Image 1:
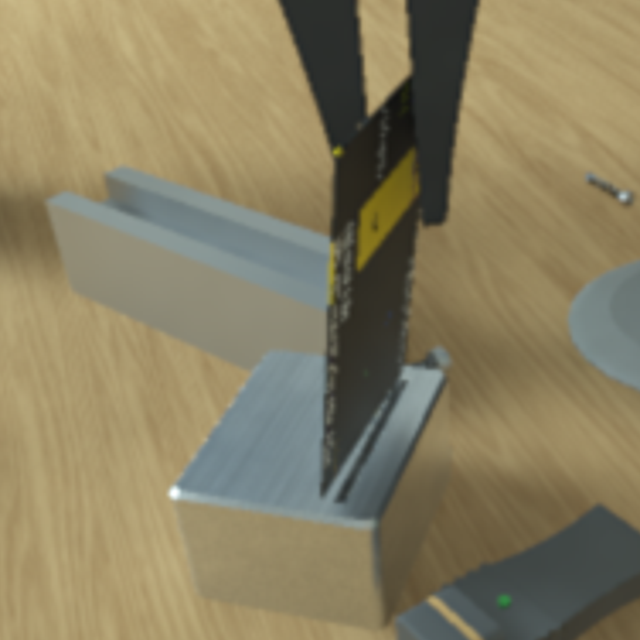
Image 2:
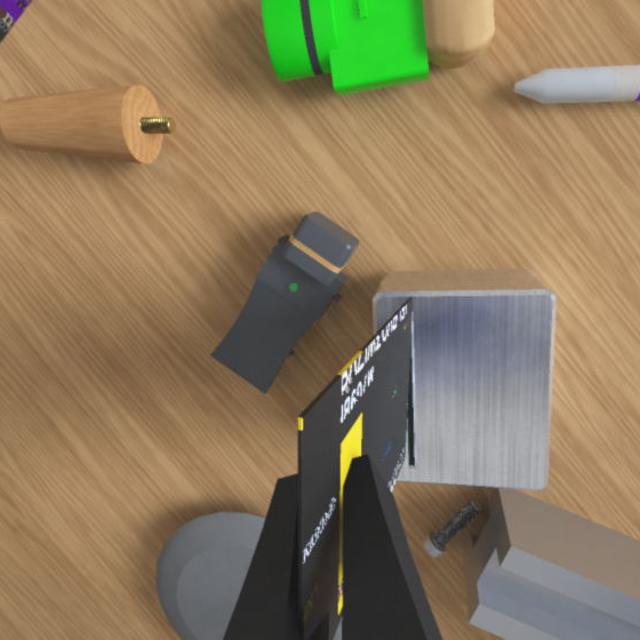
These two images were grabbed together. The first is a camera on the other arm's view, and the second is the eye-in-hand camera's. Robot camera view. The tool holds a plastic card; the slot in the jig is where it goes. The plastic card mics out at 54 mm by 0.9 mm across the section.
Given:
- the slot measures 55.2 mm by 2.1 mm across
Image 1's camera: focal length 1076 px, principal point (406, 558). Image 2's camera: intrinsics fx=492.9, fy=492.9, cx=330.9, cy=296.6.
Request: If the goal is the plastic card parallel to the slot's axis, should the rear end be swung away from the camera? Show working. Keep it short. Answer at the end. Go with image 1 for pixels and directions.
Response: If it were straight, the plastic card would be seen about 54° from end-on
It's seen about 49° from end-on
Its rear end leans 54 - 49 = 5° toward the camera, so its tip points away from the camera
Final answer: yes
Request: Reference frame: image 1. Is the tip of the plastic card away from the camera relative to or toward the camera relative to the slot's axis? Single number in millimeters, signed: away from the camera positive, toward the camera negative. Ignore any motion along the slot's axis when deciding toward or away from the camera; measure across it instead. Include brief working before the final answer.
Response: Image 1: tip at (364, 431), slot at (374, 435)
Image 2: tip at (407, 379), slot at (409, 393)
Let g be the gap along the axis, d the offset away from image 1's camera, and s the offset to the right in image 1
s ≈ -2.6 mm
In image 1 it looks 1.3 mm out along the axis: 0.81 g + 0.59 d = 1.3
In image 2 it looks -4.0 mm out along the axis: 0.42 g + 0.81 d + 0.42 s = -4.0
Solving: g = 6.8 mm, d = -7.1 mm
Final answer: -7.1
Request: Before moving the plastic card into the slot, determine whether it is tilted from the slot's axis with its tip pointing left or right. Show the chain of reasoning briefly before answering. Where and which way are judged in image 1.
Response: Tip at (364, 431)
50 mm back along its center line: (377, 257)
If it were straight, that would be at (347, 248)
The difference has a component of 29.1 px right
At about 4.51 px/mm, that's 29.1 / 4.51 = 6.5 mm
Its rear end leans asin(6.5 / 50) = 7° that way, so its tip points left
Final answer: left
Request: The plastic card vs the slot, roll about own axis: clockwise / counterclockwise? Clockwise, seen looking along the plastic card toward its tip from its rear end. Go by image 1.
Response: clockwise
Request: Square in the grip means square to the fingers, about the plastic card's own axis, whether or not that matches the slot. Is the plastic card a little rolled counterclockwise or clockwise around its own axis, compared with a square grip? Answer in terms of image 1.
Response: clockwise
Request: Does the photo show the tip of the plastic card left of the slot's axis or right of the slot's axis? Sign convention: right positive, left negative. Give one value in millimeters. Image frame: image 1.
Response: -2.6
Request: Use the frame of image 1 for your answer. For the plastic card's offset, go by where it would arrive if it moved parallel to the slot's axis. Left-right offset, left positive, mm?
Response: 2.6 mm
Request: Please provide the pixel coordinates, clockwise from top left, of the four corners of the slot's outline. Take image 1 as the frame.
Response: (401, 377), (408, 378), (344, 501), (336, 500)
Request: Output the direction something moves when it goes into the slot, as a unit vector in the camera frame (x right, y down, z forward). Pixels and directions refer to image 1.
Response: [0.05, 0.73, 0.68]
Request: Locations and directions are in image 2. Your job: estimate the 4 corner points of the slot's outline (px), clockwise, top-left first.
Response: (404, 314), (411, 314), (414, 466), (408, 466)
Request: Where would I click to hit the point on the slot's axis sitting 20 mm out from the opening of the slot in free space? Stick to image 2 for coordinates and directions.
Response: (407, 421)
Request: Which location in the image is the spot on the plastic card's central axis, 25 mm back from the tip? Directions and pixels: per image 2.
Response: (389, 413)
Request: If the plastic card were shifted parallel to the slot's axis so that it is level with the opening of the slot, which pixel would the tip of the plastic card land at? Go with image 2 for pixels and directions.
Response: (408, 371)
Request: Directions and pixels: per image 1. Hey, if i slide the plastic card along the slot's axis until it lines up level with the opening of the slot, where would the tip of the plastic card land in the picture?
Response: (366, 453)
